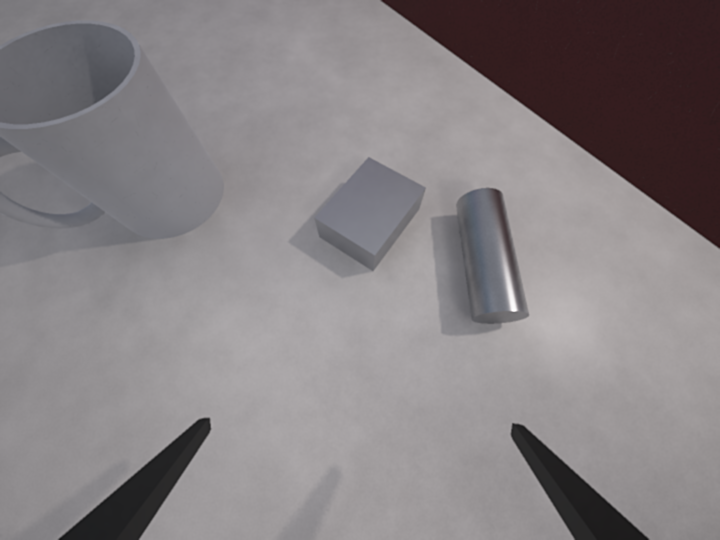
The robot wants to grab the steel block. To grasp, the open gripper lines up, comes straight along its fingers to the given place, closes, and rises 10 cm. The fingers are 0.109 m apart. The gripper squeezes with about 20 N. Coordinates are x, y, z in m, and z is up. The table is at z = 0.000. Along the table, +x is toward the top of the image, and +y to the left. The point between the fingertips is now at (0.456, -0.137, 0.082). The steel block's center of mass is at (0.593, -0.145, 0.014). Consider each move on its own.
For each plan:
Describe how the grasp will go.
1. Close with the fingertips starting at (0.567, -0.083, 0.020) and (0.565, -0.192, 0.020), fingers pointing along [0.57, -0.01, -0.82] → It slips out as the fingers close.
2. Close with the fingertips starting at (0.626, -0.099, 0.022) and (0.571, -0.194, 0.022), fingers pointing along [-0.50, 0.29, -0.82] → It's held firmly, and lifts cleanly.
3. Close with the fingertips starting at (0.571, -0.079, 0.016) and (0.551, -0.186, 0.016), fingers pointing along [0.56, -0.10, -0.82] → It slips out as the fingers close.
